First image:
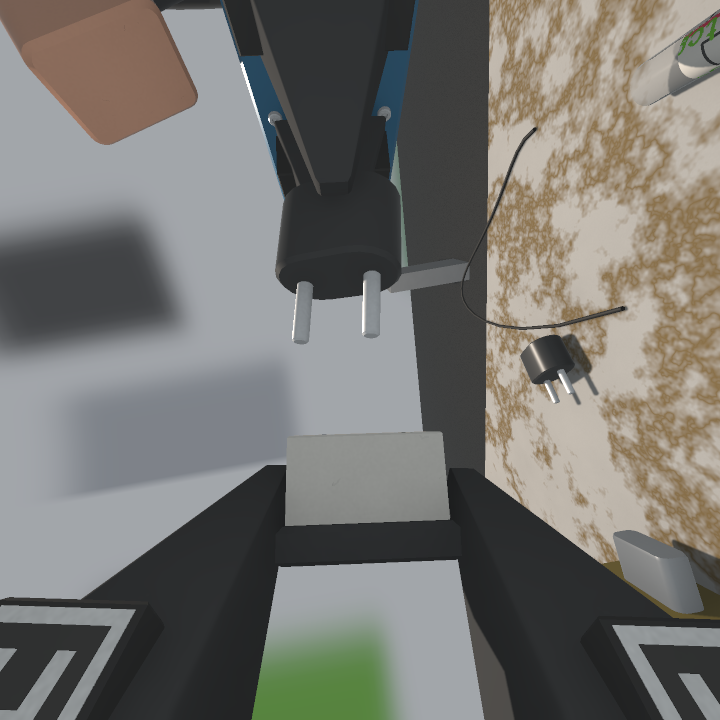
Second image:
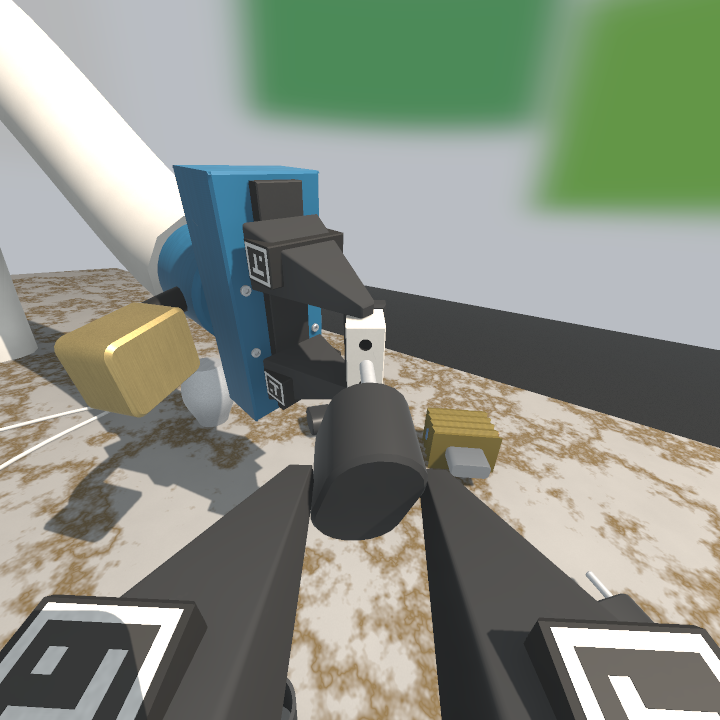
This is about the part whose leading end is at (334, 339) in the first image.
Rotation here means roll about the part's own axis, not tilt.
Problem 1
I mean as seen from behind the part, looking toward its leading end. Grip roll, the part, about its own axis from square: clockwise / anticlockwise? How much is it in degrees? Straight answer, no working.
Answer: clockwise, 19.1 deg

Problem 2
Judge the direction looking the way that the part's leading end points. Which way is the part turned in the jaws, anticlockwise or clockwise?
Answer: clockwise

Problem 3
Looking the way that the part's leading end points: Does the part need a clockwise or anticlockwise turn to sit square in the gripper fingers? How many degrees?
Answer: anticlockwise, 19.1 deg

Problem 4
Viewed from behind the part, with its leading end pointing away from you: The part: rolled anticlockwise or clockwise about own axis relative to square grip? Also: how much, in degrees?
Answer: clockwise, 19.1 deg

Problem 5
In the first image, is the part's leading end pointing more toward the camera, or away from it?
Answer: toward
